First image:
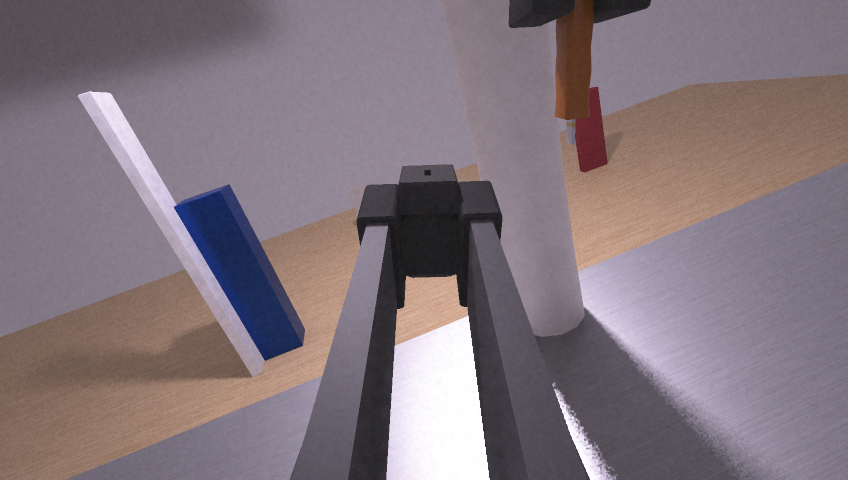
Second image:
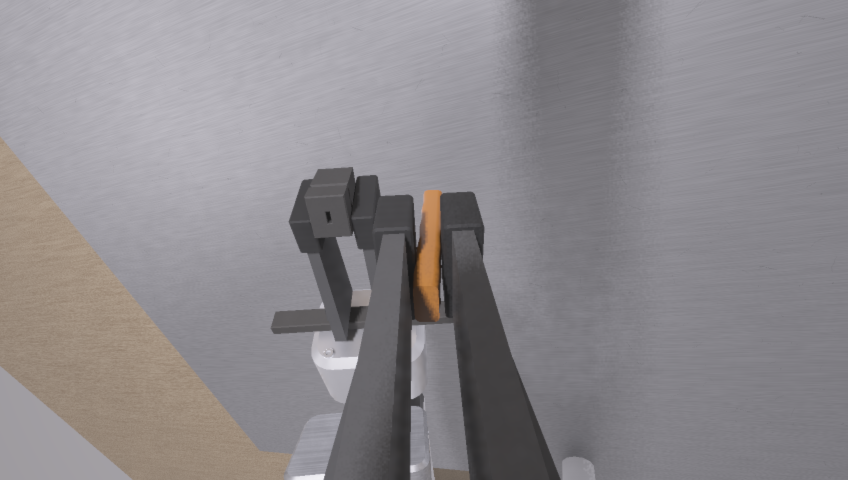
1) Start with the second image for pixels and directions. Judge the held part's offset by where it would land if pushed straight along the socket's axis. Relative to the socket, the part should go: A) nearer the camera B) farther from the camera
B
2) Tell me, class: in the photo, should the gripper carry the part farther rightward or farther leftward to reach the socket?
It should carry it farther leftward.
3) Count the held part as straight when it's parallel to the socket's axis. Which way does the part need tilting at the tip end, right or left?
Left
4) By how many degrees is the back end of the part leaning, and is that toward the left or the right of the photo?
5°, toward the left.
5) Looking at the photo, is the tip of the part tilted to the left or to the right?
To the right.
